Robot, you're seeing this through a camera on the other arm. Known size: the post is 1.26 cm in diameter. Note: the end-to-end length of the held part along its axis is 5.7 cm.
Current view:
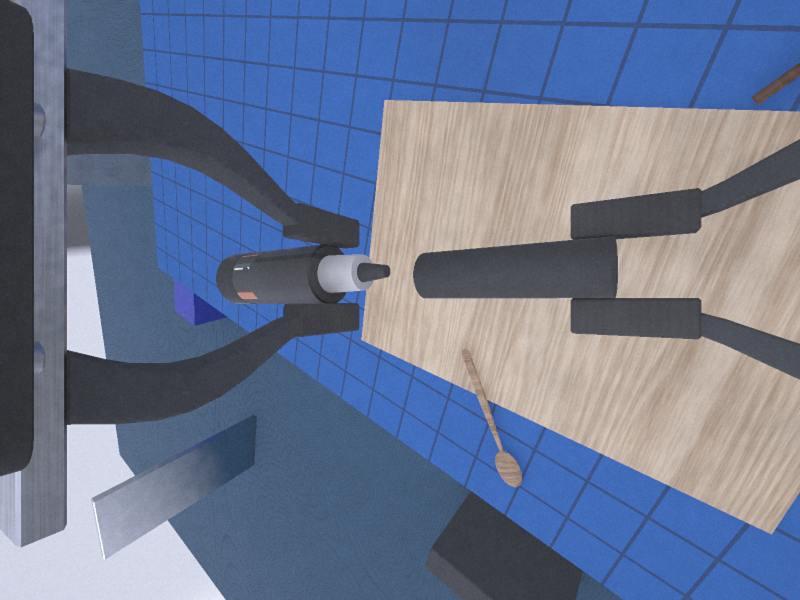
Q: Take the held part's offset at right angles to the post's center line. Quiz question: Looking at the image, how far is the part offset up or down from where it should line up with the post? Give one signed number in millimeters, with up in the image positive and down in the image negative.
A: -2.1 mm

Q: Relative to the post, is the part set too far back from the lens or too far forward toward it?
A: Too far back from the lens, 21.4 mm.

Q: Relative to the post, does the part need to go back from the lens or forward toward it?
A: Forward toward the lens, 21.4 mm.
